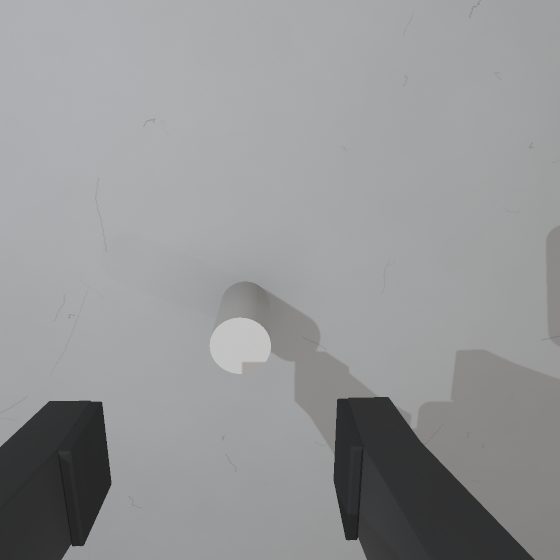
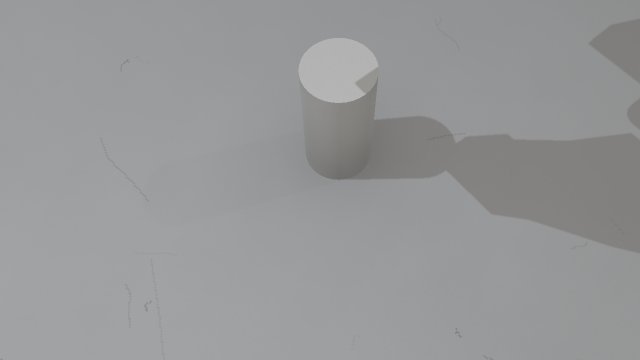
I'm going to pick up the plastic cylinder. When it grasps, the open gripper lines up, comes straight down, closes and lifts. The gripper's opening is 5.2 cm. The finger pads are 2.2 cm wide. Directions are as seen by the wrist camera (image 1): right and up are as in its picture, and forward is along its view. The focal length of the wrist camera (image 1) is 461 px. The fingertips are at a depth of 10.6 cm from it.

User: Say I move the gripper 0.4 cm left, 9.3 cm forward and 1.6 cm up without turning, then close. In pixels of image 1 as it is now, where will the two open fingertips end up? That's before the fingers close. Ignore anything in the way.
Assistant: (179, 328) and (300, 327)

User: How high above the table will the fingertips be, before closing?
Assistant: 3.3 cm

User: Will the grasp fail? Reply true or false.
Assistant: false

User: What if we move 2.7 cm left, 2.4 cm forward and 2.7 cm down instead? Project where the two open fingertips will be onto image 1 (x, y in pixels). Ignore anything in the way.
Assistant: (43, 508) and (229, 504)
